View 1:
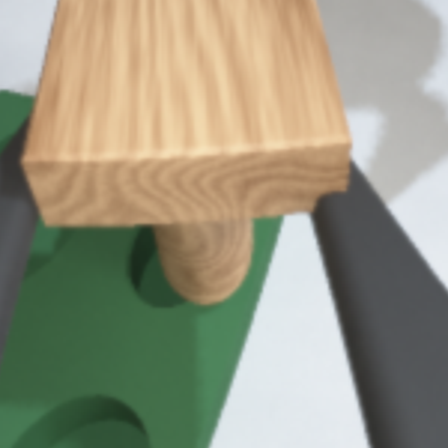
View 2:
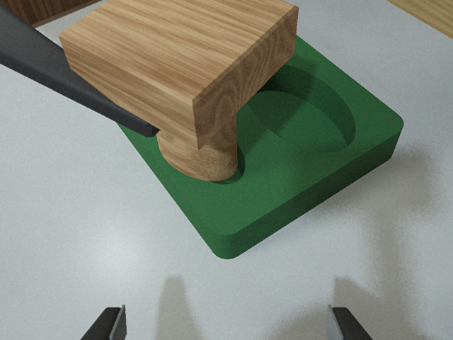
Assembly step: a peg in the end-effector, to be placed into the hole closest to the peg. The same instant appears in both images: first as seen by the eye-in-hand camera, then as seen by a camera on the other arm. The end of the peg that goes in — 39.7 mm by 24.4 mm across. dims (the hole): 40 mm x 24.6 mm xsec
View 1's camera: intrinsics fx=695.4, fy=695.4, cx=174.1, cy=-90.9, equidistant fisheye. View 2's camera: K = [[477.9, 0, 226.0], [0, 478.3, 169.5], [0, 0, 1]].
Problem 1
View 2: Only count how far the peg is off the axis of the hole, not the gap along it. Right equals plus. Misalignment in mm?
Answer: -6.2 mm
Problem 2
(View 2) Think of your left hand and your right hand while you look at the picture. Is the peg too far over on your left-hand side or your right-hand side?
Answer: It's too far over on the left-hand side.
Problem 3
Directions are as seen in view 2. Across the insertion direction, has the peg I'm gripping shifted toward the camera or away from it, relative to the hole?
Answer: It has shifted toward the camera.
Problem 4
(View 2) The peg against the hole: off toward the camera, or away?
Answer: toward the camera
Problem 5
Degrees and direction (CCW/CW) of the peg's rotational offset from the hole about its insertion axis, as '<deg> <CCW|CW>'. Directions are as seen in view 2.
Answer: 19 CCW
